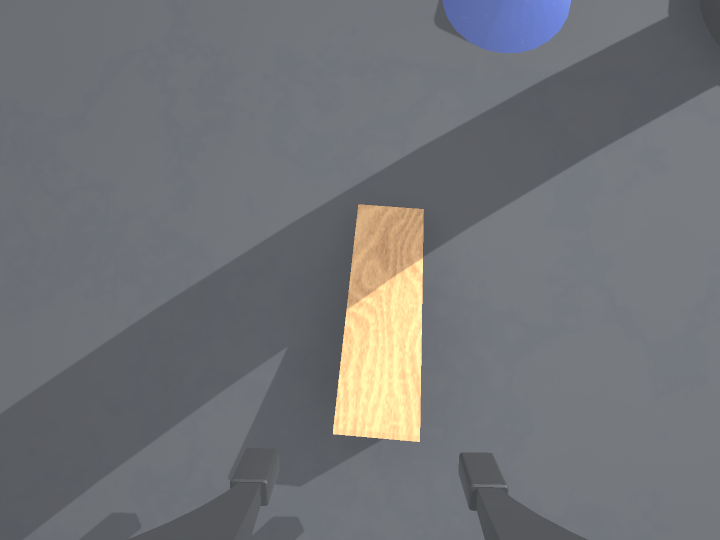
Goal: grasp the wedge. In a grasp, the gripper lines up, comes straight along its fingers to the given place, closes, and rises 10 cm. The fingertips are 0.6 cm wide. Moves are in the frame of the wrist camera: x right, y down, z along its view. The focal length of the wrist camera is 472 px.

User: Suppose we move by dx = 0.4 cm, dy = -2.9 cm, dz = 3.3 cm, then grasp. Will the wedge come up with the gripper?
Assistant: No.

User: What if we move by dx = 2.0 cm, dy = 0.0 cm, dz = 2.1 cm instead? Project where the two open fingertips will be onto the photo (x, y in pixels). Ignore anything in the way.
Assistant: [343, 437] and [502, 440]

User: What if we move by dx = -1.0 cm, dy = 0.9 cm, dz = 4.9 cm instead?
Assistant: [275, 435] and [410, 437]

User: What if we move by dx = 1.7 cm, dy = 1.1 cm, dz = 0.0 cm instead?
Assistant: [332, 495] and [511, 499]

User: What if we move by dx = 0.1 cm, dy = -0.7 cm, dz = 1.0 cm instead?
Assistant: [285, 427] and [454, 430]

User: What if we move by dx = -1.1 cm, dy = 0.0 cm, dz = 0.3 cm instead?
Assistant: [248, 455] and [423, 459]

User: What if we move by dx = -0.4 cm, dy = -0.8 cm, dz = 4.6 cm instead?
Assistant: [287, 398] and [425, 400]
